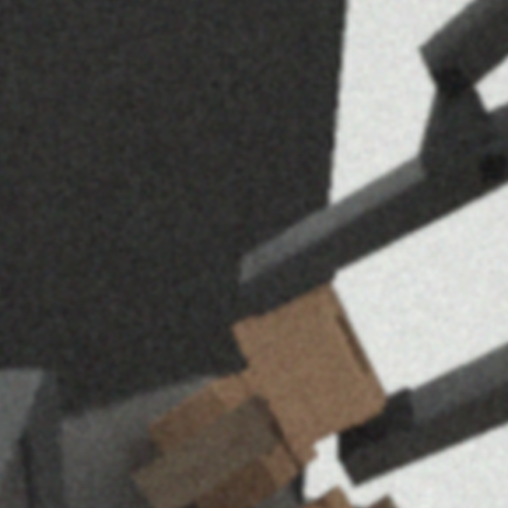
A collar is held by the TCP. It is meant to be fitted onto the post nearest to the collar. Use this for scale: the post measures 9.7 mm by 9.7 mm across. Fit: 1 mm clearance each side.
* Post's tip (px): [268, 418]
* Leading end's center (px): [273, 383]
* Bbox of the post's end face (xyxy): [249, 393, 287, 443]
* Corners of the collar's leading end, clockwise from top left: [230, 327], [254, 317], [312, 435], [294, 454]
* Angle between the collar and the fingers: 0°
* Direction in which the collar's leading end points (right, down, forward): [-0.88, 0.43, 0.19]
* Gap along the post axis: 4.2 mm
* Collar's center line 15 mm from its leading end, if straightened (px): [342, 337]
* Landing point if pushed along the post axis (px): [254, 396]

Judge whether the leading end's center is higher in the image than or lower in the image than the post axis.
Higher

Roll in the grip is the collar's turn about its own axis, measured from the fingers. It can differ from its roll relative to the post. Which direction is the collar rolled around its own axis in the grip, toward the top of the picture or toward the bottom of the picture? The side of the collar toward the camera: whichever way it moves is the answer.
Up

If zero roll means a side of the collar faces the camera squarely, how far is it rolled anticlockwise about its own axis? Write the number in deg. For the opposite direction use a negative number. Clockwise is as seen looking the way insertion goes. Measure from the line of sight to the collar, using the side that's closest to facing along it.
+1

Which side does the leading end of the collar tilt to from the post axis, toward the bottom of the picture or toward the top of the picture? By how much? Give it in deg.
Up, 7°

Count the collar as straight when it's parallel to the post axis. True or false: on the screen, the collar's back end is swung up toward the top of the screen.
False
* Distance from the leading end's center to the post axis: 4.8 mm
